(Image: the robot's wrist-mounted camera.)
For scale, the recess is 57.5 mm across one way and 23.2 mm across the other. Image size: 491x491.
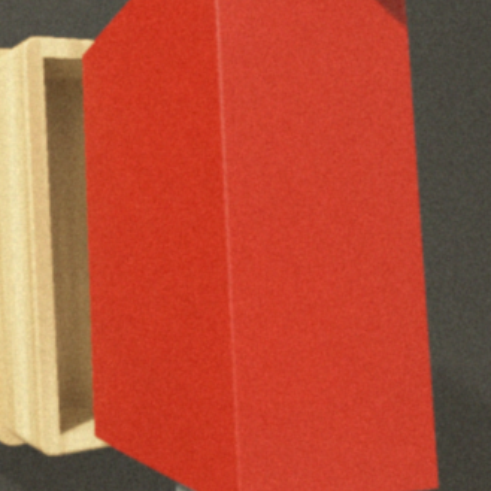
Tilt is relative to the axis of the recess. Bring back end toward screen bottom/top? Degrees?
Toward screen bottom, 4°
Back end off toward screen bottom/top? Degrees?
Toward screen top, 4°
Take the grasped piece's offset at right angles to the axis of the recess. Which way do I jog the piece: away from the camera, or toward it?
toward
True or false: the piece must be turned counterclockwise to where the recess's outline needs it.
True
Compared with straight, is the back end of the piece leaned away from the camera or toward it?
Toward the camera
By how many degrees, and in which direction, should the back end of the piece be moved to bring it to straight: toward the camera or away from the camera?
8°, away from the camera
